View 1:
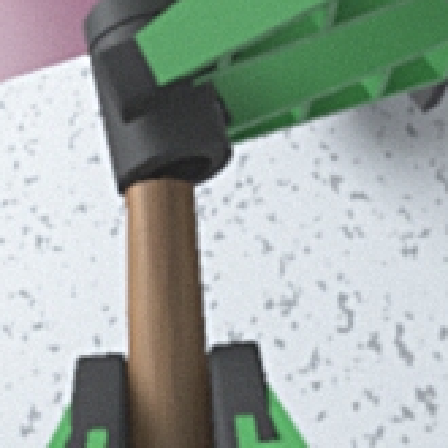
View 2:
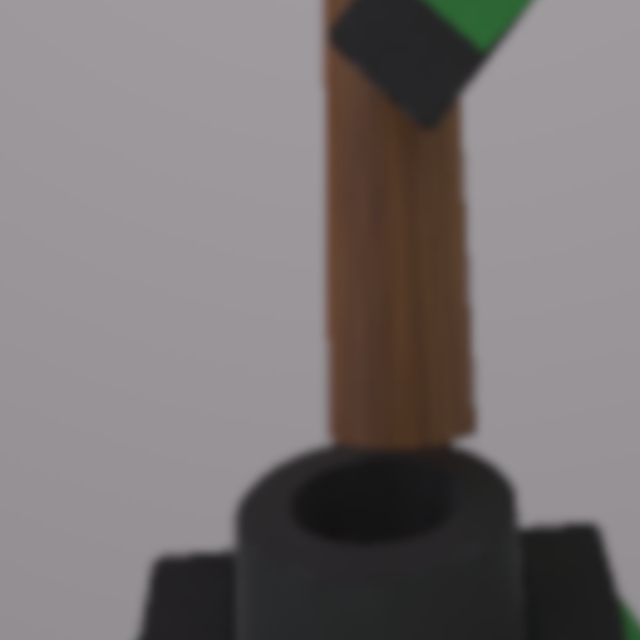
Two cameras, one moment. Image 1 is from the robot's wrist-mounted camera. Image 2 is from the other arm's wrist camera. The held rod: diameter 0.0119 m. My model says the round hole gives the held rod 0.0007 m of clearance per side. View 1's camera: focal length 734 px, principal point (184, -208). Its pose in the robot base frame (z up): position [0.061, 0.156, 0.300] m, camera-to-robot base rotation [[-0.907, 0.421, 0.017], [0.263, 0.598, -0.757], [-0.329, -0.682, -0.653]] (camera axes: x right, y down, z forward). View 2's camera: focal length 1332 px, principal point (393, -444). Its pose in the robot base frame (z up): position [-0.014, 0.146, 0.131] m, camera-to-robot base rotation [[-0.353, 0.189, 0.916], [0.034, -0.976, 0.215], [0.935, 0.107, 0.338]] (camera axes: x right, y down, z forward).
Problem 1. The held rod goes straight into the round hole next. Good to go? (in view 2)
Not yet. Tilt the held rod's rear end 12.1 degrees closer to the camera, pivoting on its tip. Move the held rod 2 mm left and 4 mm closer to the camera. Then guide it straight in.
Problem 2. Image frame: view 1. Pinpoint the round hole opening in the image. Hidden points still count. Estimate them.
(176, 174)
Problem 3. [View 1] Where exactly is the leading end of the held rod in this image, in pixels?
(160, 193)
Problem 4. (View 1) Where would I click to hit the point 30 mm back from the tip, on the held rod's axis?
(171, 426)
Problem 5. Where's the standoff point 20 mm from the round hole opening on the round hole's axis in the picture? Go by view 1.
(211, 305)
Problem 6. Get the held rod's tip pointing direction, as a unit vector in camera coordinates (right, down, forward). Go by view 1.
[-0.07, -0.67, 0.74]
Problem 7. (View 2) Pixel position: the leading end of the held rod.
(402, 431)
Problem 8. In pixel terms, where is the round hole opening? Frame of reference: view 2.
(375, 498)
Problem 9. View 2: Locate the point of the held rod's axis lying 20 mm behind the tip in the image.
(394, 154)
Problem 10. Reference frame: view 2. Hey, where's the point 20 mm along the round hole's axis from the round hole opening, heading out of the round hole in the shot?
(363, 214)
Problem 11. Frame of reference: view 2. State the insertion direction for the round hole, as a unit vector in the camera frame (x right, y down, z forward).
[0.05, 0.98, -0.19]
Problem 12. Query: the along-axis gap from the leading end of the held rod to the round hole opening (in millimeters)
3 mm
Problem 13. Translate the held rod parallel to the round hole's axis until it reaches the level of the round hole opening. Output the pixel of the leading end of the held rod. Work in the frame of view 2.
(404, 473)
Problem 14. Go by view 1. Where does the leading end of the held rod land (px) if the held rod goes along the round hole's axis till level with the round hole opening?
(156, 175)
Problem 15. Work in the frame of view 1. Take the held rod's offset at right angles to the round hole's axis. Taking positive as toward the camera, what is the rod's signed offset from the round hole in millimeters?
+3 mm
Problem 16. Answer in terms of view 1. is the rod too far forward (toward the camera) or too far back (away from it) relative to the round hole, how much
too far forward, 3 mm
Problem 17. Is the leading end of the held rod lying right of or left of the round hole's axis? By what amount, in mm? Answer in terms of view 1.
left, 3 mm
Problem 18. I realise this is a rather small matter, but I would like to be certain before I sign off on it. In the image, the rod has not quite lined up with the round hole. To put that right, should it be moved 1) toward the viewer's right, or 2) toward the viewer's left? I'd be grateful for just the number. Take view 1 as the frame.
1
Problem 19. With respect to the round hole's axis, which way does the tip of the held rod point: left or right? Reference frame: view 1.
right
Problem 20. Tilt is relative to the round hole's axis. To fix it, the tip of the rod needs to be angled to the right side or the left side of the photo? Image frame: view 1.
It needs to be angled to the left side.
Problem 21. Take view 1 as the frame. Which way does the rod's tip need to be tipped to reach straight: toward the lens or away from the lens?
Toward the lens, by 2.6°.
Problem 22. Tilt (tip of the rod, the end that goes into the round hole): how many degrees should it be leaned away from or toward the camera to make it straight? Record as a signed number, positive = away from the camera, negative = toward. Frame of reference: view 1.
-2.6°
